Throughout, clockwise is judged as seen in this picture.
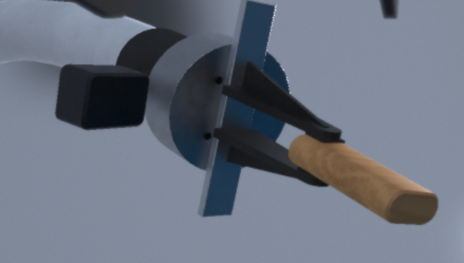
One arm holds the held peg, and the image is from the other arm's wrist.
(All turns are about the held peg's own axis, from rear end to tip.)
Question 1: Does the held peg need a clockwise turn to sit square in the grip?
no
